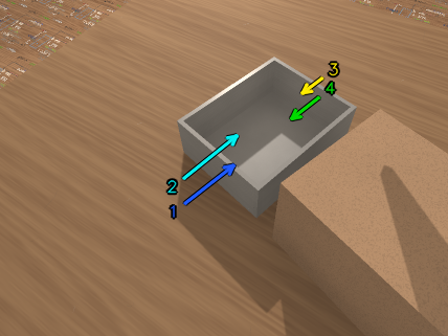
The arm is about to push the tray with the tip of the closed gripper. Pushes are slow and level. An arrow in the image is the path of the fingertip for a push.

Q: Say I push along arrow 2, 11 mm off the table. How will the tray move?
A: It slides, and turns clockwise by about 20° (seen from above).
